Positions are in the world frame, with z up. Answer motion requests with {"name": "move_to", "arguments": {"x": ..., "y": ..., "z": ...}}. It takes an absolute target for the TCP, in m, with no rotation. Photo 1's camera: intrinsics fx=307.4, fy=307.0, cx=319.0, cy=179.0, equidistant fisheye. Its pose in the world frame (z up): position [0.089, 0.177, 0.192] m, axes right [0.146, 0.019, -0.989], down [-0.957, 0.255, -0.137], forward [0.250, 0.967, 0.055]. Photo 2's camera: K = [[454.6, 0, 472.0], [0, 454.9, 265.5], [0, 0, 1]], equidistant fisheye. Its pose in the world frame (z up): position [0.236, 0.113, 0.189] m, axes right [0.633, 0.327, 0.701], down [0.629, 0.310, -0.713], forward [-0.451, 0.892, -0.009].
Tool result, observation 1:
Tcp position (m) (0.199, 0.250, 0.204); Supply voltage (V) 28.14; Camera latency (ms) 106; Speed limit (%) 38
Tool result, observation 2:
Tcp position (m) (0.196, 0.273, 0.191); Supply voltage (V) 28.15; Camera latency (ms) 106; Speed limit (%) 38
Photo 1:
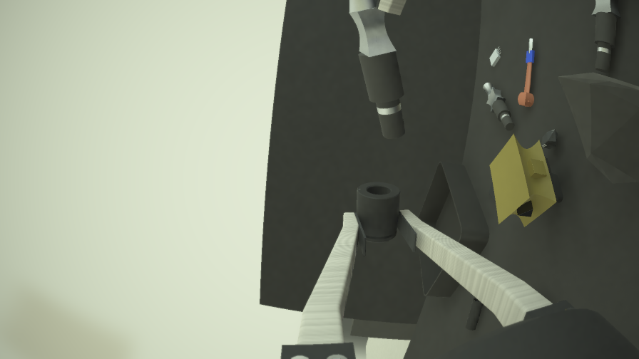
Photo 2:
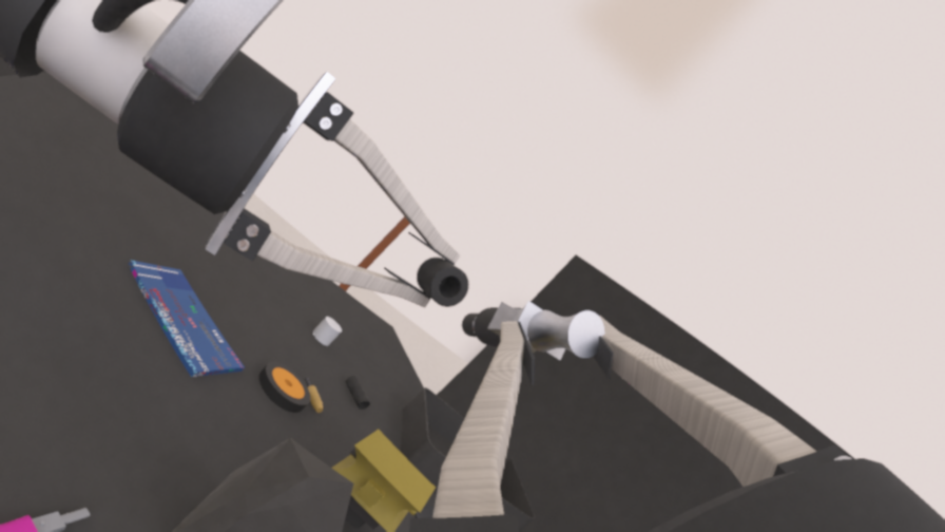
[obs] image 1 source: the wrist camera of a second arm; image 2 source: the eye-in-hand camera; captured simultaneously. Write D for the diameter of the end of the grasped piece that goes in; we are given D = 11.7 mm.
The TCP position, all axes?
(0.196, 0.273, 0.191)
